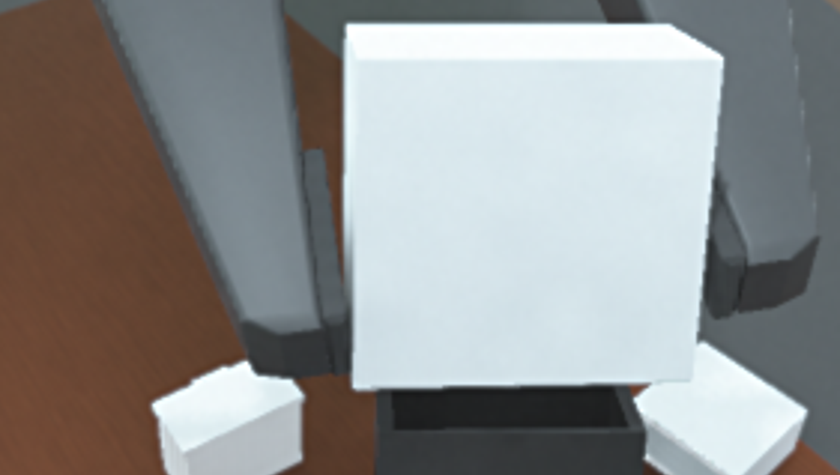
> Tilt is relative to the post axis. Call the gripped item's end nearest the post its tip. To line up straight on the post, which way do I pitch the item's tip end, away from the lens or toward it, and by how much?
Away from the lens, 5°
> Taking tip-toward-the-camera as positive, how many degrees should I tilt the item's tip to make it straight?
-5 degrees
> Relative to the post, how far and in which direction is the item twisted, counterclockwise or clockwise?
It's twisted 3° counterclockwise.
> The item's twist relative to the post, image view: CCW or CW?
CCW
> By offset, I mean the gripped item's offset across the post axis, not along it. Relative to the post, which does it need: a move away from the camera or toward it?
toward
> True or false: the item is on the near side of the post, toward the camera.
False
